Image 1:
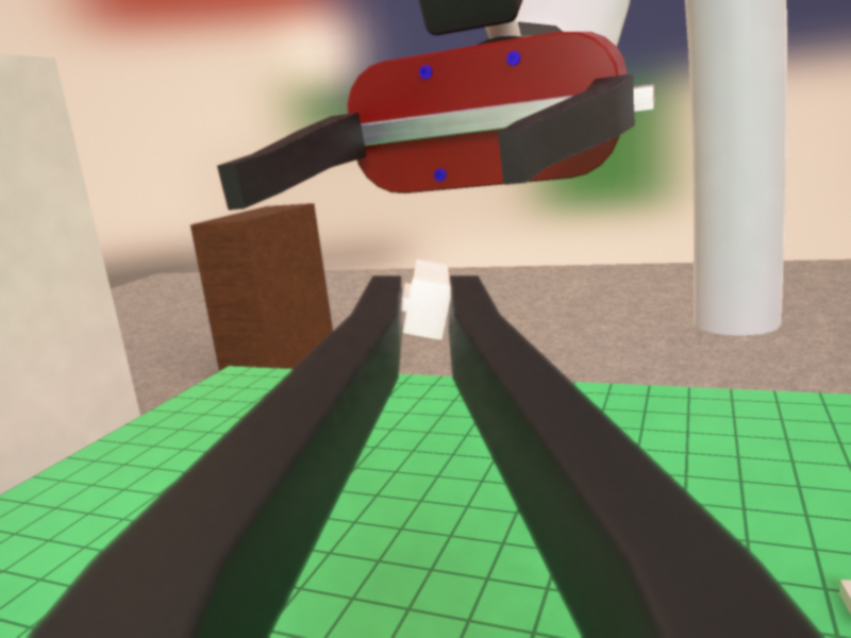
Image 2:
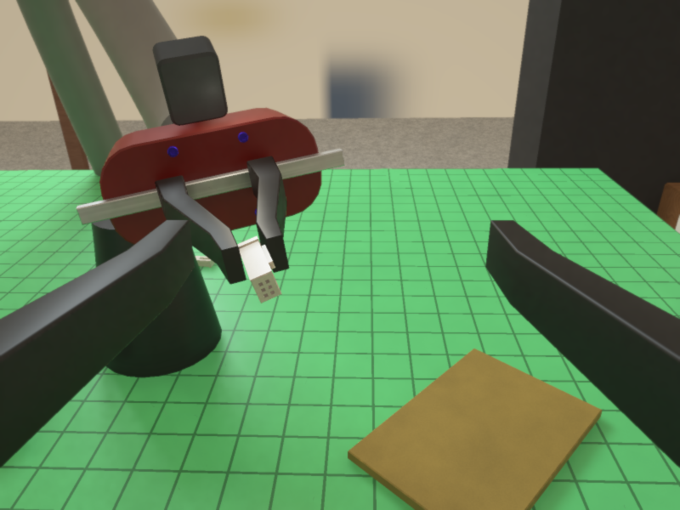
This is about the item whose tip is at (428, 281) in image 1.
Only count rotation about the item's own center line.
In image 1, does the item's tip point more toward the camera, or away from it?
Away

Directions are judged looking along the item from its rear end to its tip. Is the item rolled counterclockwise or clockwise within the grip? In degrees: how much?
Clockwise, 10°
